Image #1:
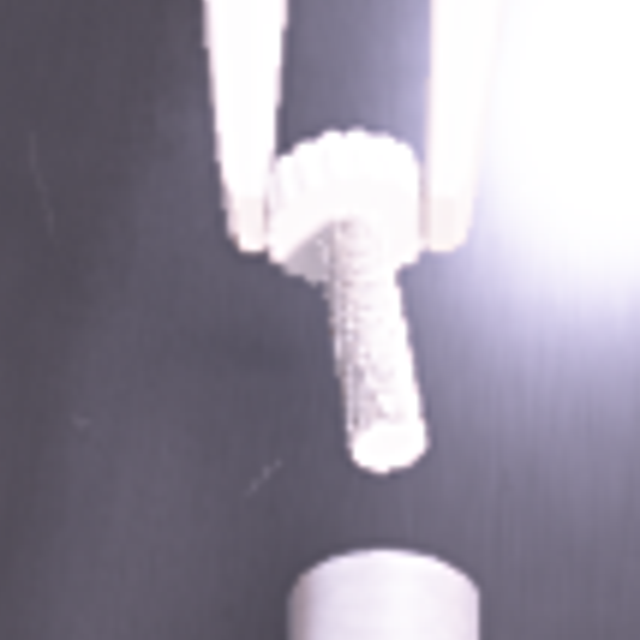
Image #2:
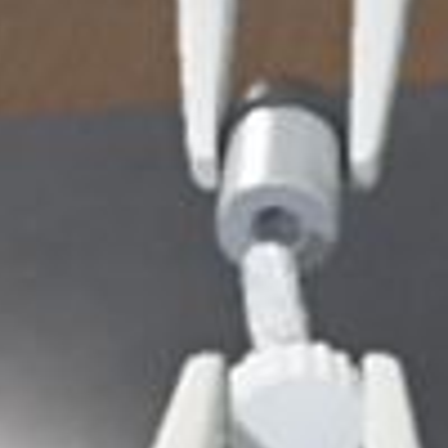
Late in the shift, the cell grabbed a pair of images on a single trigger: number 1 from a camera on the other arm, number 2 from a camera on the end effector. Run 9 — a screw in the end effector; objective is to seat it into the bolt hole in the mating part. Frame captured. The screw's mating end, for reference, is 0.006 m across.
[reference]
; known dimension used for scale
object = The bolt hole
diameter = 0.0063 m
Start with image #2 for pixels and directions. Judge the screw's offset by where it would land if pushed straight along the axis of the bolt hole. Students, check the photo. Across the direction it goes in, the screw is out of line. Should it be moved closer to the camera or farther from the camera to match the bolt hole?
Farther
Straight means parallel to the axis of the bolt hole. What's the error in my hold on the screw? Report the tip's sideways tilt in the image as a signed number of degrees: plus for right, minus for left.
-9°
